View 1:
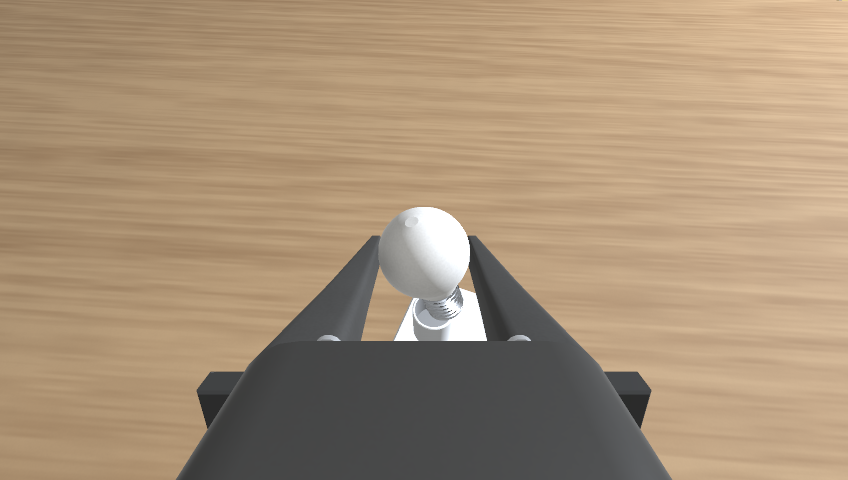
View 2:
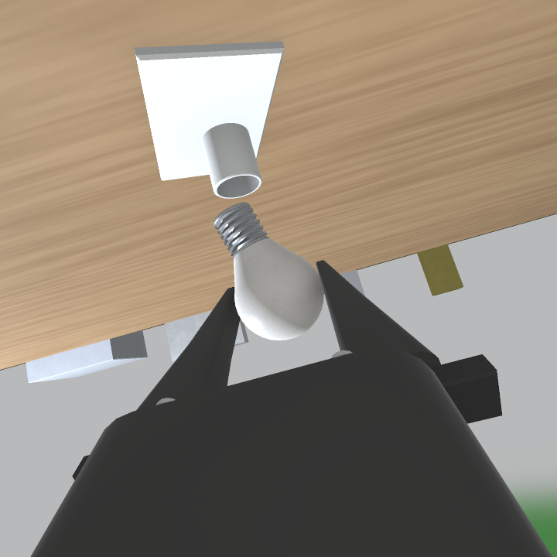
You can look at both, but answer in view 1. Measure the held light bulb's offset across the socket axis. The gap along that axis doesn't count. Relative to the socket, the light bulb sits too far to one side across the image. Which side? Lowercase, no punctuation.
right
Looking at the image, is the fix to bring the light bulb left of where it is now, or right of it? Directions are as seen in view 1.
The fix is to bring it left.
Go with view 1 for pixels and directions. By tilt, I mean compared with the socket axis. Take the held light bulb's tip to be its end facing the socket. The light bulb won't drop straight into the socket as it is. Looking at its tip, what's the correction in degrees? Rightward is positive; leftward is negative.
-15°
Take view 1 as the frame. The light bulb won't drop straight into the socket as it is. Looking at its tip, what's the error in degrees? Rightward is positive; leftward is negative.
+15°
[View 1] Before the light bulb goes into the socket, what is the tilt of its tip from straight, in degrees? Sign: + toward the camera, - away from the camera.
+5°
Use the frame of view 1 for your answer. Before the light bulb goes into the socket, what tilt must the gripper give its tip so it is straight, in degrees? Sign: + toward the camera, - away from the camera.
-5°
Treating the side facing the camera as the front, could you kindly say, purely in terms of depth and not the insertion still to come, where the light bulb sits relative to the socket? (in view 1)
In front of it
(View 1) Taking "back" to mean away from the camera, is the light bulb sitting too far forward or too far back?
too far forward
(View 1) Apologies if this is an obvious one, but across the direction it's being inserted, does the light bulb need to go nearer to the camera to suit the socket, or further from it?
further
